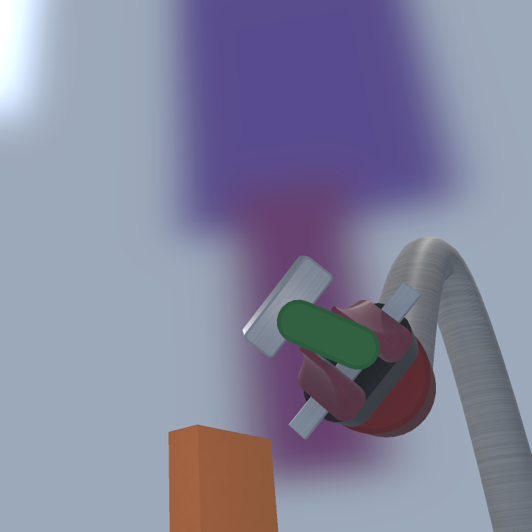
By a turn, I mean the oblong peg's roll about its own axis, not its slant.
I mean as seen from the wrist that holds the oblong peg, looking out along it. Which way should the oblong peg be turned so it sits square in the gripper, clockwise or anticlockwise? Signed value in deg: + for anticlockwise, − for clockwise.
16
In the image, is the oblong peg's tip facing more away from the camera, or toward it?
Toward
